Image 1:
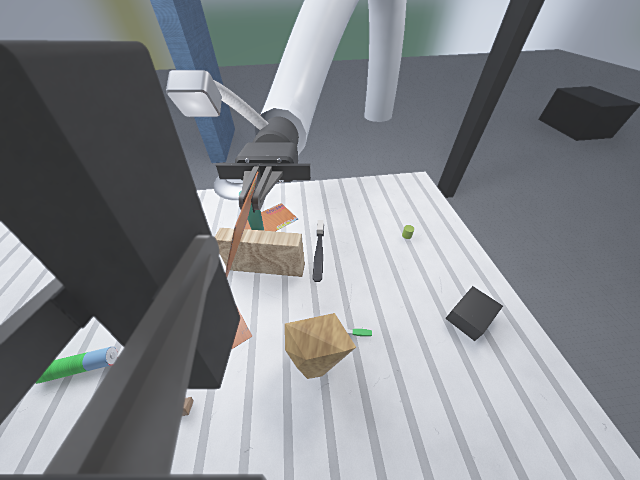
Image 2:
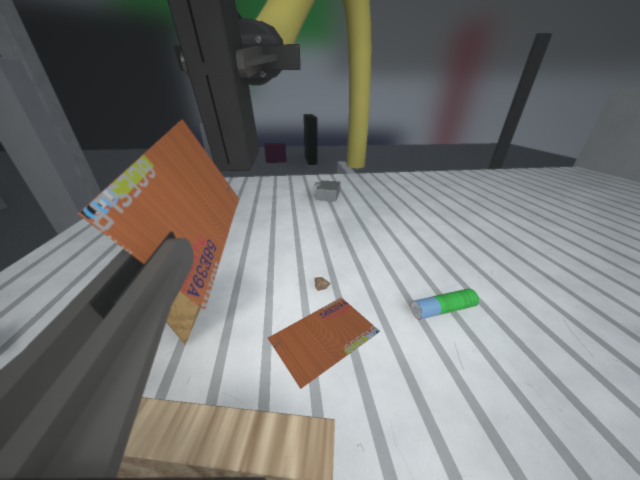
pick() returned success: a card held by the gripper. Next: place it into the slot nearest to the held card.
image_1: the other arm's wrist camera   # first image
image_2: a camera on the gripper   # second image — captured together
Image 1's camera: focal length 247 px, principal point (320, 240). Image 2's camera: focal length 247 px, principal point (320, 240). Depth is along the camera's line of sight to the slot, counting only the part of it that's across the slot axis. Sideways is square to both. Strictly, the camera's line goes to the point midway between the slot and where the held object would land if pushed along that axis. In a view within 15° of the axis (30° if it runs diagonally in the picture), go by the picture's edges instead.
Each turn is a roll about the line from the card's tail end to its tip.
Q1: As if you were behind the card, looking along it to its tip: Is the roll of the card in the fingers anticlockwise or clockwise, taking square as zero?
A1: anticlockwise

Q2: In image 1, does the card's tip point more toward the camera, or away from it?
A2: toward
